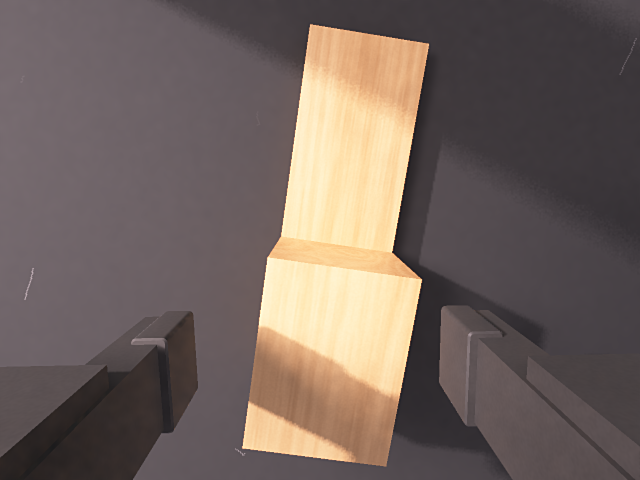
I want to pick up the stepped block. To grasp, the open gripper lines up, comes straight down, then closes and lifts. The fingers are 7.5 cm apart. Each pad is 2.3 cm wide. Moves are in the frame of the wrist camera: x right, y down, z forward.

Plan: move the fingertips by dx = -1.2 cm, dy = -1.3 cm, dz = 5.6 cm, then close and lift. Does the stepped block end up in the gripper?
No.
